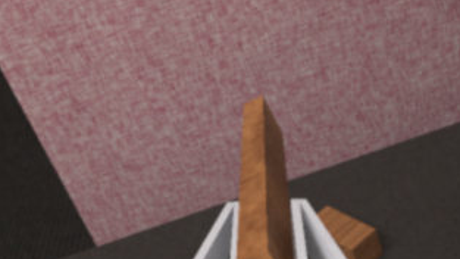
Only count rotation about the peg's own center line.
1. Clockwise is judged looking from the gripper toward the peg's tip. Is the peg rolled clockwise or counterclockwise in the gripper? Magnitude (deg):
counterclockwise, 24 deg
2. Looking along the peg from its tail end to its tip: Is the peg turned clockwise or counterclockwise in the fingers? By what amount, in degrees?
counterclockwise, 24 deg
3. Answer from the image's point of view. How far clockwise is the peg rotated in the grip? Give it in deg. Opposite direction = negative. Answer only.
-24
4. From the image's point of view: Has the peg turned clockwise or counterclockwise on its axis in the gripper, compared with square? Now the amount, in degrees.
counterclockwise, 24 deg
